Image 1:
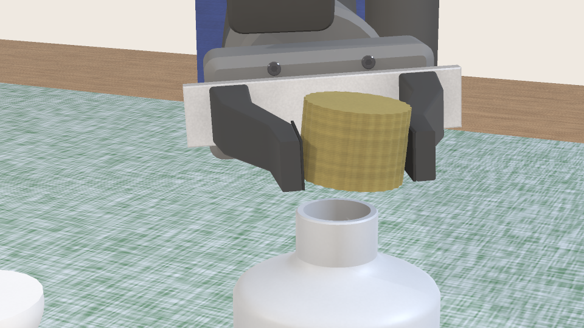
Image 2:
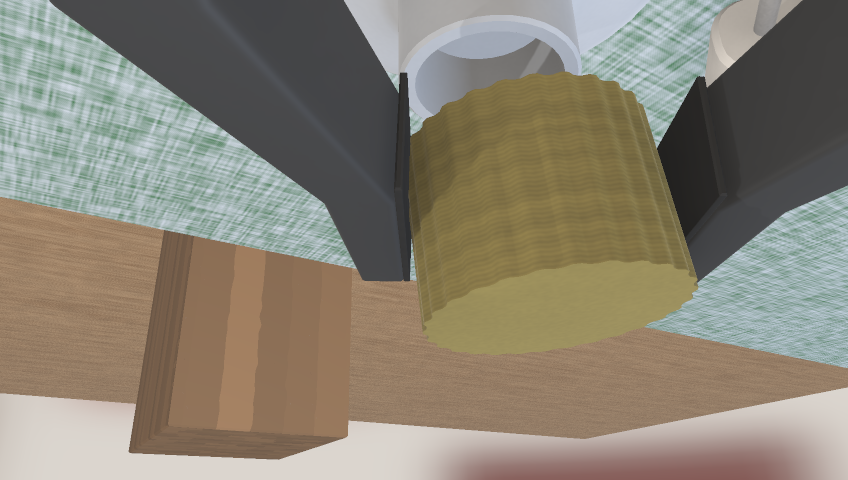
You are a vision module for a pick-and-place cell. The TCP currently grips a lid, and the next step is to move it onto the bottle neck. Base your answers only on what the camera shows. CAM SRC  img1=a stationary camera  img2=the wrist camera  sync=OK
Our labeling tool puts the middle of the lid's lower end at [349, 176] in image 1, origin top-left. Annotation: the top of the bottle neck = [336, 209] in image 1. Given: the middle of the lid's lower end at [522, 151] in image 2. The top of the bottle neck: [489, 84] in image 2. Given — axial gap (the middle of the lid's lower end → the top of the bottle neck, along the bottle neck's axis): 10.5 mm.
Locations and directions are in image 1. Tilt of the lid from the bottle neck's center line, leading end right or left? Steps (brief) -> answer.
Leading end at [349, 176]
20 mm back along its center line: [356, 110]
If it were straight, that would be at [350, 110]
The difference has a component of 6.1 px right
At about 3.44 px/mm, that's 6.1 / 3.44 = 1.8 mm
Its back end leans asin(1.8 / 20) = 5° that way, so its leading end points left
Answer: left

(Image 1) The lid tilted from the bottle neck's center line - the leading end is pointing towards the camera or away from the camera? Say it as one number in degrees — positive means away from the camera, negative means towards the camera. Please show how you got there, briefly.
If it were straight, the lid would be seen about 74° from end-on
It's seen about 75° from end-on
Its back end leans 75 - 74 = 1° away from the camera, so its leading end points towards the camera
Answer: -1

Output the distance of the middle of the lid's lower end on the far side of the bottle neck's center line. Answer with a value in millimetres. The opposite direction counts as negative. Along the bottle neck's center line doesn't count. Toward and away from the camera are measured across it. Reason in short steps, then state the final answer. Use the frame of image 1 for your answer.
Image 1: leading end at [349, 176], bottle neck at [336, 209]
Image 2: leading end at [522, 151], bottle neck at [489, 84]
Let g be the gap along the axis, d the offset away from image 1's camera, and s the offset to the right in image 1
s ≈ 3.8 mm
In image 1 it looks 9.9 mm out along the axis: 0.95 g + 0.31 d = 9.9
In image 2 it looks 9.0 mm out along the axis: 0.79 g - 0.59 d + 0.17 s = 9.0
Solving: g = 10.5 mm, d = -0.1 mm
Answer: -0.1
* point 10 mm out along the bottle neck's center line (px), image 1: [337, 177]
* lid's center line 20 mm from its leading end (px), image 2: [552, 294]
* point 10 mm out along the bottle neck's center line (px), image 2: [494, 146]
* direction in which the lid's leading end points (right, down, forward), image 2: [-0.11, -0.90, 0.42]
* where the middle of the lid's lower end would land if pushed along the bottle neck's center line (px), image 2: [516, 86]
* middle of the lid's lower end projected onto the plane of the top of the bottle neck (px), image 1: [349, 210]
